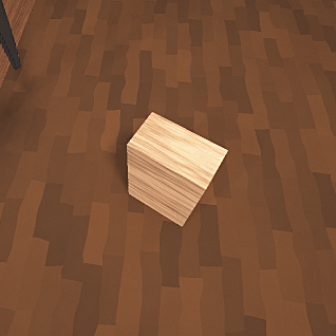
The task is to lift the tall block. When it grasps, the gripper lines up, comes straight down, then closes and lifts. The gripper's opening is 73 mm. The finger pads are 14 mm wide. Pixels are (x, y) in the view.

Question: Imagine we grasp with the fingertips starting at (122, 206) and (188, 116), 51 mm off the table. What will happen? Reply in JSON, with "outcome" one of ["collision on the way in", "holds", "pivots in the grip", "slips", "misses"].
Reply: {"outcome": "holds"}
